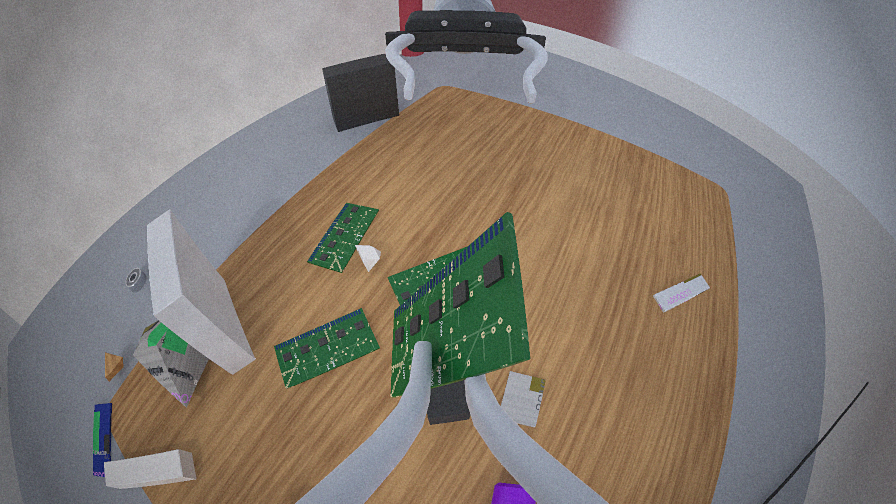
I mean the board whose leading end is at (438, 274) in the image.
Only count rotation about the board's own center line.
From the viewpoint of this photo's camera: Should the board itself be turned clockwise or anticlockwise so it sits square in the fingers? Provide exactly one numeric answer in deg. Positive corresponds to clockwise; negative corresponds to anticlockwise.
-29

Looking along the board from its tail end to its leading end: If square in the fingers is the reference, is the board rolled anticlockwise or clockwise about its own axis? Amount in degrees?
29° clockwise

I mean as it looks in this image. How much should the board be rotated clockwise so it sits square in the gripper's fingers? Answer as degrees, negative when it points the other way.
-29
